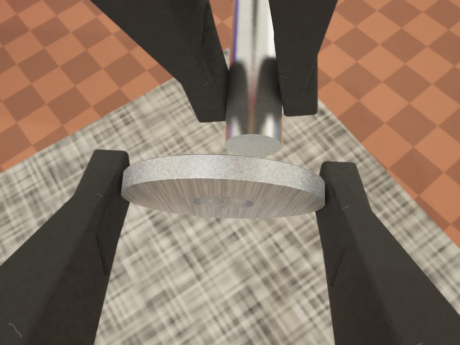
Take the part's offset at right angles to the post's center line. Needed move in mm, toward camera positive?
2 mm

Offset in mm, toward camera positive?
-2 mm

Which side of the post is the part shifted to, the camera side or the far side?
The far side, 2 mm.

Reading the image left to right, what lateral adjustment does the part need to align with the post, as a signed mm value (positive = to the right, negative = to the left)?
+7 mm

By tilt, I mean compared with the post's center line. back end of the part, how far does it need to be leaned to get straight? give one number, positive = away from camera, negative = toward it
-4.7°

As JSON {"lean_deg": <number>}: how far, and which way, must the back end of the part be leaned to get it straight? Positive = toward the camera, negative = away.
{"lean_deg": 4.7}
